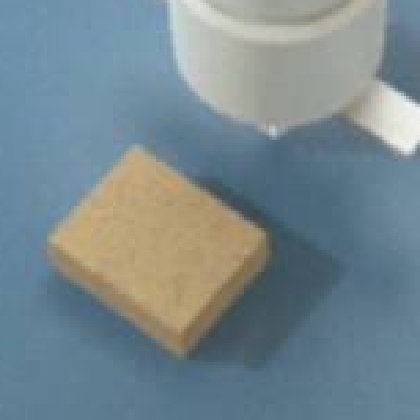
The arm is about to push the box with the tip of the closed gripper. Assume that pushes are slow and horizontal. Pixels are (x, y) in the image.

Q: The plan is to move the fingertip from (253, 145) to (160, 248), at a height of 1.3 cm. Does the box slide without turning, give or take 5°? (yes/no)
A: yes
